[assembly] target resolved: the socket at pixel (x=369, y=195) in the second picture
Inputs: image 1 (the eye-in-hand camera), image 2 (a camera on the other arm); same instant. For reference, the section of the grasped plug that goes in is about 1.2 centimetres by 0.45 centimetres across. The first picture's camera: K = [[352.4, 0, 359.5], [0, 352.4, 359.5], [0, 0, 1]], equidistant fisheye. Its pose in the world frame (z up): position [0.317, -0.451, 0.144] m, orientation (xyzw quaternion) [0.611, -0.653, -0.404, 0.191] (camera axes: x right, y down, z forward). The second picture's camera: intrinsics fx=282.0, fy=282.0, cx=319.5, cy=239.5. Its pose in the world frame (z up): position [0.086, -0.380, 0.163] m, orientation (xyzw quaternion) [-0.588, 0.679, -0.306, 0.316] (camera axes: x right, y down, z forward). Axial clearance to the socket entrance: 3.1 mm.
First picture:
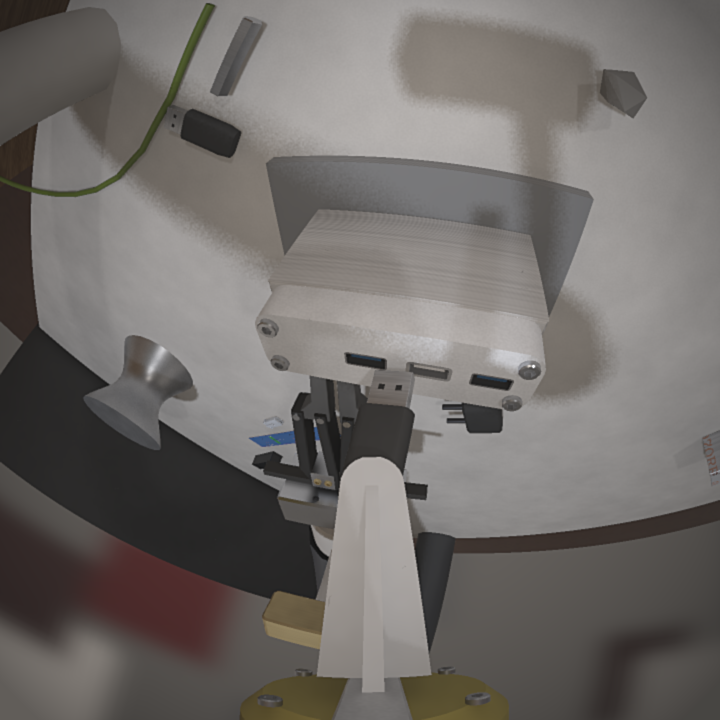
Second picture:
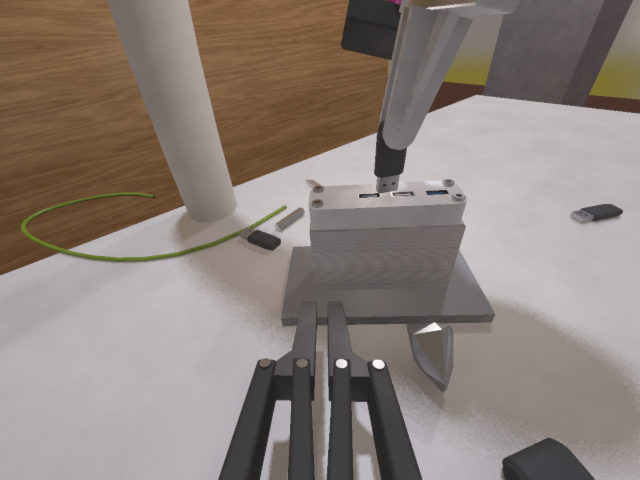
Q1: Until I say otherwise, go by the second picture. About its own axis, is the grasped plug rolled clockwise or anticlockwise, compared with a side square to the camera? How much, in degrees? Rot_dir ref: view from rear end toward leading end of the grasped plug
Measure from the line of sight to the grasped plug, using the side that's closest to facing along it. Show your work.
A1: Across its leading end, its midline runs from [376, 192] to [396, 188]
Square to the camera, that would run from [376, 189] to [396, 191]
So it's rolled about 24° anticlockwise
So: 24° anticlockwise
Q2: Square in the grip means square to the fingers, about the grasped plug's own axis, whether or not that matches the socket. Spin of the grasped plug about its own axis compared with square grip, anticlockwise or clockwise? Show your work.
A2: Across its leading end, its midline runs from [376, 192] to [396, 188]
Square in the fingers, that would run from [376, 190] to [396, 189]
So it's rolled about 12° anticlockwise
So: Anticlockwise
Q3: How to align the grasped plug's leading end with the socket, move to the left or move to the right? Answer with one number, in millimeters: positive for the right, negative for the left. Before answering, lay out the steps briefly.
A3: Leading end at [386, 190], socket at [369, 195]
Gap along the axis ≈ 3.1 mm
Pushed straight in, it lands at [386, 194]
Its miss has a component of 16.7 px to the right
Scale that way ≈ 1.68 px/mm
Offset = 16.7 / 1.68 = 9.9 mm
So: -9.9
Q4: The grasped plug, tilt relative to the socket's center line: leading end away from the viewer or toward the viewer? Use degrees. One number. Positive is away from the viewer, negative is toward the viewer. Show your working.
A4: If it were straight, the grasped plug would be seen about 62° from end-on
It's seen about 54° from end-on
Its rear end leans 62 - 54 = 8° toward the viewer, so its leading end points away from the viewer
So: 8
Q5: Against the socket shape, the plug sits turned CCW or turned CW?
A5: CCW
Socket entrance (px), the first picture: [365, 361]
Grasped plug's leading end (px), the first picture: [395, 374]
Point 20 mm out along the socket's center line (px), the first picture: [349, 415]
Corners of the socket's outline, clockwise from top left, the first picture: [345, 352], [385, 359], [385, 369], [347, 362]
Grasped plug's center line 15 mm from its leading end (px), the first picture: [385, 419]
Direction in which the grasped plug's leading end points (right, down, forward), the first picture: [0.24, -0.84, 0.49]
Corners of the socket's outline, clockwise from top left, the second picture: [358, 194], [379, 193], [380, 197], [359, 198]
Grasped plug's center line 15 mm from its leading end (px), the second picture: [389, 168]
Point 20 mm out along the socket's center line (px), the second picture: [370, 164]
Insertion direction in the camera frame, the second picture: [0.07, 0.79, 0.61]
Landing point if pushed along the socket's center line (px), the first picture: [397, 366]
